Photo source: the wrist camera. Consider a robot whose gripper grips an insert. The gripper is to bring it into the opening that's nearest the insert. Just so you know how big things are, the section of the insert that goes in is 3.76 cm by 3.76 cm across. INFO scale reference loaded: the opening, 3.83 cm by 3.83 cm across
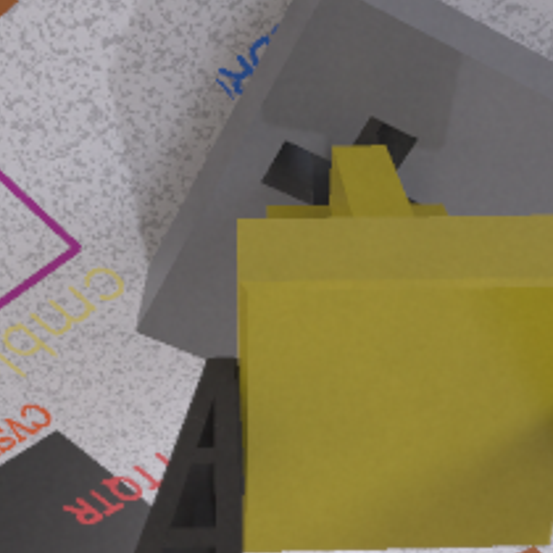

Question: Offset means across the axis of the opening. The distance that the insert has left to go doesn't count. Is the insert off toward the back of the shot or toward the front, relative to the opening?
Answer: Toward the back
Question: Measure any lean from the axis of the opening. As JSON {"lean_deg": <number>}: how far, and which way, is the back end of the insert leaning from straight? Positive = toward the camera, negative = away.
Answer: {"lean_deg": 5}
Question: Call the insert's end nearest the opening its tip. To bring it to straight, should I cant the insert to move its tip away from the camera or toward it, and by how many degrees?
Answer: Tip toward the camera, 5°
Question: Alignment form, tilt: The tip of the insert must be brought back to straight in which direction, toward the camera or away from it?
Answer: The tip must be brought back 5° toward the camera.
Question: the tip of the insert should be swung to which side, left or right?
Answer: right
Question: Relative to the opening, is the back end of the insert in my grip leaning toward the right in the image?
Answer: Yes
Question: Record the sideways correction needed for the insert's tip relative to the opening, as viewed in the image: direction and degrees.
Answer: Right, 5°
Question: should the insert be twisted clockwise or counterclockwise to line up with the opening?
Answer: clockwise
